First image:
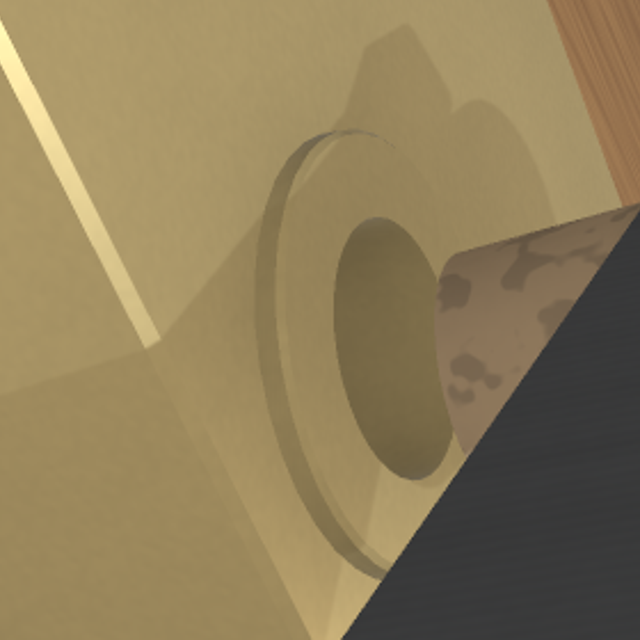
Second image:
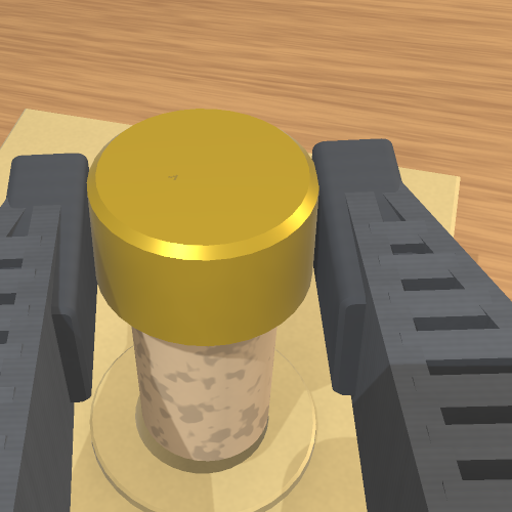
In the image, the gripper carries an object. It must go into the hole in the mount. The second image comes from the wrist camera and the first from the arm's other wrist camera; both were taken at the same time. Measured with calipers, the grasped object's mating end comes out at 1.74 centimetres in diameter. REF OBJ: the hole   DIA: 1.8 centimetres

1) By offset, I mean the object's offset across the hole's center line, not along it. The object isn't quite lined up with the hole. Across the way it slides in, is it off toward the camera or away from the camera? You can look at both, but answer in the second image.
toward
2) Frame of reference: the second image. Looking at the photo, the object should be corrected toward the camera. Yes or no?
No
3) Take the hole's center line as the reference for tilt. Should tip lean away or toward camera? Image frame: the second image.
away
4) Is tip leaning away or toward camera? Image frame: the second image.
toward
